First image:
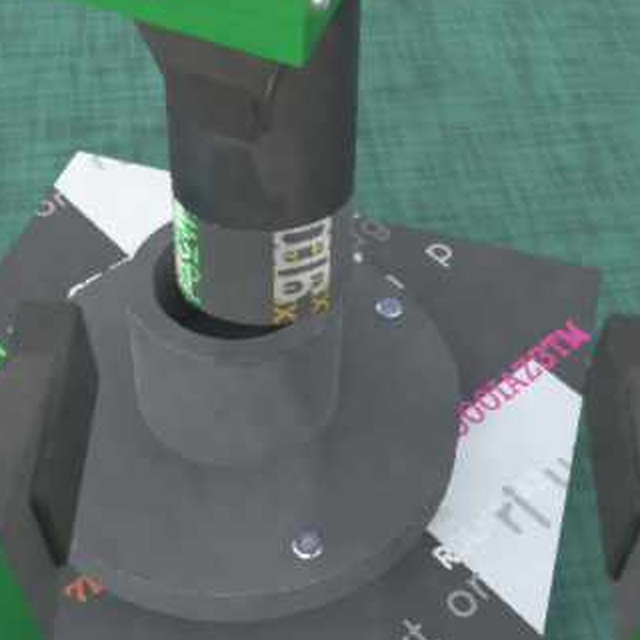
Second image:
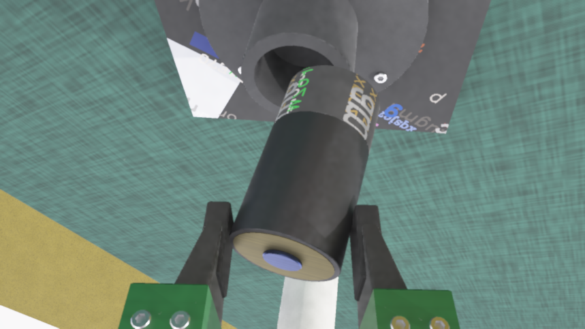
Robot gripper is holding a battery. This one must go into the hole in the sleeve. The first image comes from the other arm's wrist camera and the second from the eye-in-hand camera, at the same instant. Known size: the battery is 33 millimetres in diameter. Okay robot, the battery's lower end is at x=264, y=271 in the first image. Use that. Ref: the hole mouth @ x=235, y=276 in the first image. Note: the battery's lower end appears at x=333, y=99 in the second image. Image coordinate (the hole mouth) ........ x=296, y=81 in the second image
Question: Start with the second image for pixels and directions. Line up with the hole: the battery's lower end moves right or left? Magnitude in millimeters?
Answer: 15.1 mm left

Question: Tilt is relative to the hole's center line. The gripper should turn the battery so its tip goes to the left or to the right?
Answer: So the tip goes to the left.

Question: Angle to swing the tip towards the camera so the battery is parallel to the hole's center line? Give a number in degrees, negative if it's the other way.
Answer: -4.8

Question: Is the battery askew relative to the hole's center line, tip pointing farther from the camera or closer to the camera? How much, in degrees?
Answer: 4.8 degrees closer

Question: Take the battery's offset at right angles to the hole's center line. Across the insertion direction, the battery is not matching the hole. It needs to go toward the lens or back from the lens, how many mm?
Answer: Back from the lens, 14.2 mm.

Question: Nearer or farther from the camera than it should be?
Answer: nearer
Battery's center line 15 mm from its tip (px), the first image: x=263, y=204
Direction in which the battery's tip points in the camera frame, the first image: [-0.02, 0.84, 0.55]
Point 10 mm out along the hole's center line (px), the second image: x=292, y=98
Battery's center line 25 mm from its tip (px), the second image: x=315, y=156
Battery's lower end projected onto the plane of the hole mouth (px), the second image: x=338, y=59
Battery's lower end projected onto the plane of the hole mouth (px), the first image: x=264, y=347

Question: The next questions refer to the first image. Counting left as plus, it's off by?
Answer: -5.8 mm

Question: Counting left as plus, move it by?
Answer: 5.8 mm

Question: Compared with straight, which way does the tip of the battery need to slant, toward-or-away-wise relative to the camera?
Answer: Away from the camera
